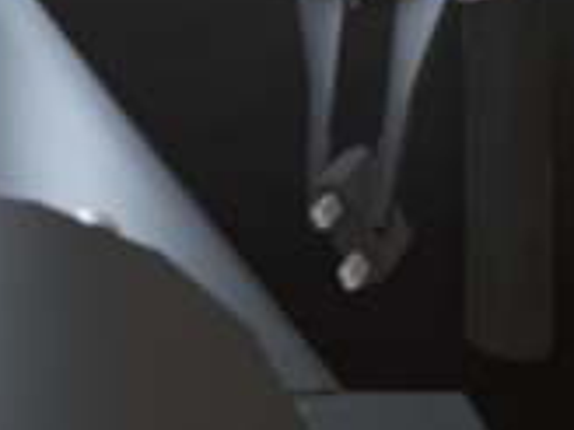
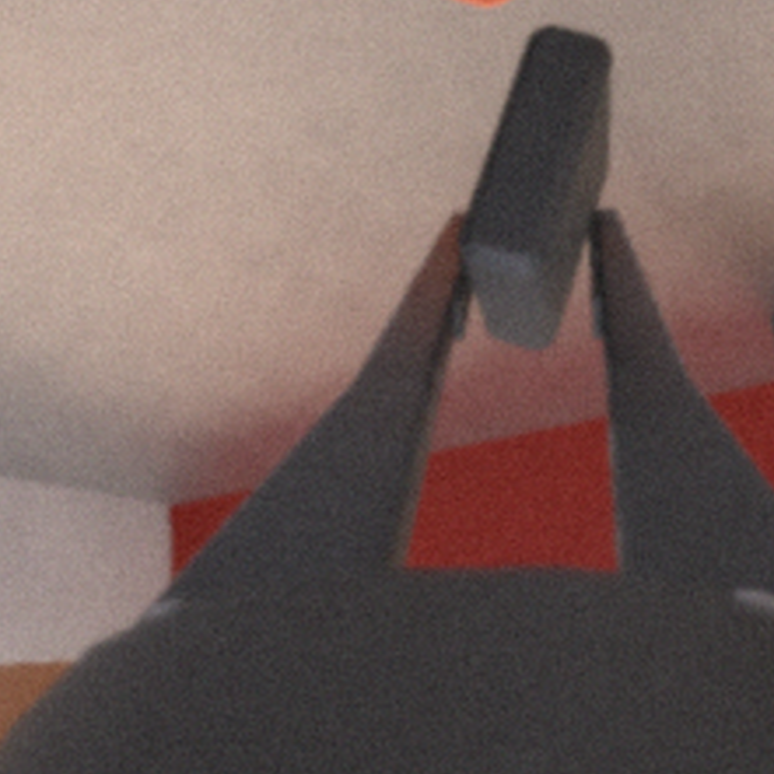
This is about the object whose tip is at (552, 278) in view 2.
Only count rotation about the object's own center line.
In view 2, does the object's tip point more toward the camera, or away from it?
away
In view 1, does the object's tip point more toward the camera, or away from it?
toward
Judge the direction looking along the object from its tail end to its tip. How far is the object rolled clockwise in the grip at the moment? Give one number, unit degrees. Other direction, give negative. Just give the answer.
+18
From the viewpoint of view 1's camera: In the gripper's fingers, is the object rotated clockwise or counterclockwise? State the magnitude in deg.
counterclockwise, 18°
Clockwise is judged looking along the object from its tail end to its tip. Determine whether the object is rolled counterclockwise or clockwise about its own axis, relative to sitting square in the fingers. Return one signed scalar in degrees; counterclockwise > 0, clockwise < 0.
-18
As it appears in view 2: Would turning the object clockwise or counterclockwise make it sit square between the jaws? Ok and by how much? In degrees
counterclockwise, 18°
